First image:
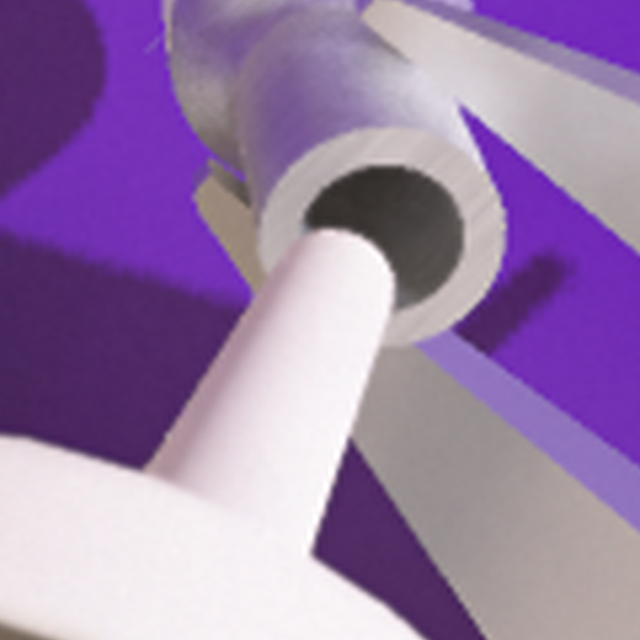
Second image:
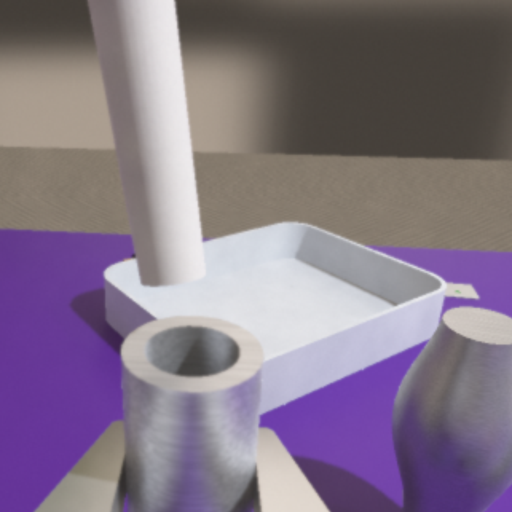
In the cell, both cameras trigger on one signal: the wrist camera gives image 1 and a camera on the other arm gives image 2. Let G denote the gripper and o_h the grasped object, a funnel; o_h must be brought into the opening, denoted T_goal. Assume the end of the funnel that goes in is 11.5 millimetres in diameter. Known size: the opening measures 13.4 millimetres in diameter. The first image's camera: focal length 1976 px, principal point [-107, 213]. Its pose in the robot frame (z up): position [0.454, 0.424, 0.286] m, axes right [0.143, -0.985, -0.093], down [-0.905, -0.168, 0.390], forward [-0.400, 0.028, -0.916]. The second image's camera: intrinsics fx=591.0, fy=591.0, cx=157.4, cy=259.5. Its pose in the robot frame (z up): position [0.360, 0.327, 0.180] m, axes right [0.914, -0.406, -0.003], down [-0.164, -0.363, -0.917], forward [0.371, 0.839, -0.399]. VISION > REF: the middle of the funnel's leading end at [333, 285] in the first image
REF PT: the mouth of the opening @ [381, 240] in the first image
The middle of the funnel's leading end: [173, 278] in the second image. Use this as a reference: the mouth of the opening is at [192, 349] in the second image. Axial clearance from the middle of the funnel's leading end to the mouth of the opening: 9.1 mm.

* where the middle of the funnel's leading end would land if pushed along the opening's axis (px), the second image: [172, 334]
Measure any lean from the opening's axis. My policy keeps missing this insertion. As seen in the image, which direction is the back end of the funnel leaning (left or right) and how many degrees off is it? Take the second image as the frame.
Left, 9 degrees
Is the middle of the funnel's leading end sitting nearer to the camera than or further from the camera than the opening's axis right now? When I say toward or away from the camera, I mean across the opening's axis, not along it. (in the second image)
further
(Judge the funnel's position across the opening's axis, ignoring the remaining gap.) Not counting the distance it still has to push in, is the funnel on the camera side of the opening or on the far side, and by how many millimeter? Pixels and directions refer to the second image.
On the far side, 3.9 mm.
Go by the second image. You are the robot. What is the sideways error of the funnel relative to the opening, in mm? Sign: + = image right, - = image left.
-2.7 mm
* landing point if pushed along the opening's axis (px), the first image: [321, 238]
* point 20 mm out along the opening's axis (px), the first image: [416, 352]
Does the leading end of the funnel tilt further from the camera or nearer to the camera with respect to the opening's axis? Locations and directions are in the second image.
nearer
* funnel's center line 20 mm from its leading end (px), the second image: [151, 134]
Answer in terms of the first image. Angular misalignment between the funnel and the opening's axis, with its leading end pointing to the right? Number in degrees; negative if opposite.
15
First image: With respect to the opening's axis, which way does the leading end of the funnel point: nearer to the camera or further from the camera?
further
